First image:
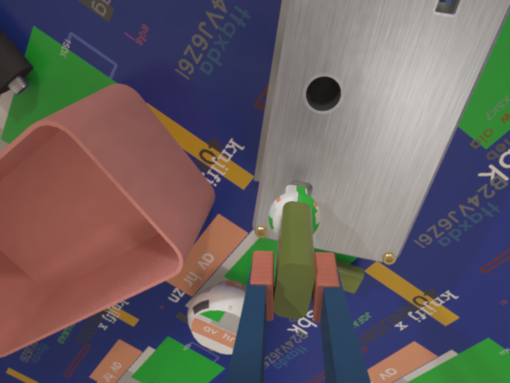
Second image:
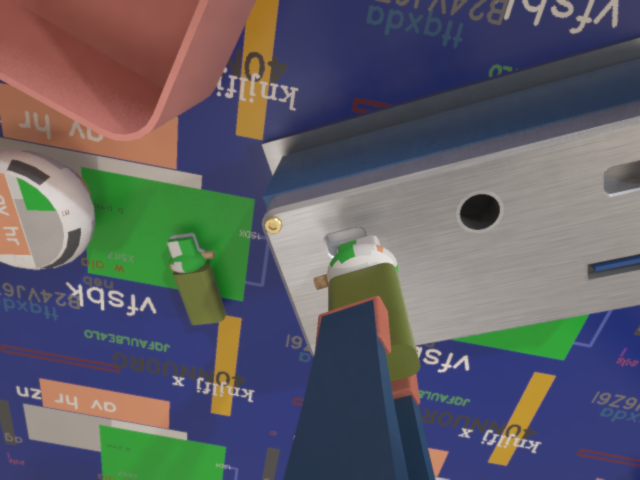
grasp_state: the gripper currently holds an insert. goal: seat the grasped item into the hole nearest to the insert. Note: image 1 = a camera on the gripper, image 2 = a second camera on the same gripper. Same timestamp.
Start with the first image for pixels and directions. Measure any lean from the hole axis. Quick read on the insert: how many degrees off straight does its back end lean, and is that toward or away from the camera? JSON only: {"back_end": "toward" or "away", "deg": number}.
{"back_end": "toward", "deg": 2}
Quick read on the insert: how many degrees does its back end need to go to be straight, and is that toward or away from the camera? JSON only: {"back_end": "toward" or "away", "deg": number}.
{"back_end": "away", "deg": 2}
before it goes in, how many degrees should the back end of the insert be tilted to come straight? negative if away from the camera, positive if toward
-2°
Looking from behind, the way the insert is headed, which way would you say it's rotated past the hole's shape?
Counterclockwise.
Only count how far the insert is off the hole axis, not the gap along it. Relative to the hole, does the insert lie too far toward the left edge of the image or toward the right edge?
It lies too far toward the left edge.
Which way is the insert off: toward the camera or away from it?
Toward the camera, 6.1 mm.
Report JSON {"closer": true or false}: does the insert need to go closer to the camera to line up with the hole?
{"closer": false}
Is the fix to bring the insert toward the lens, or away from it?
Away from the lens, 6.1 mm.
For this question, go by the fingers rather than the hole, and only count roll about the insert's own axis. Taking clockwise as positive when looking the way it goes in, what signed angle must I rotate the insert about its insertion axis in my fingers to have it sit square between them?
-7°
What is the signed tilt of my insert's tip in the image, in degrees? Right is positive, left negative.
-3°
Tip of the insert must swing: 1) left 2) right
2
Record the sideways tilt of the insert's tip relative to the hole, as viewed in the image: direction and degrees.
Left, 3°
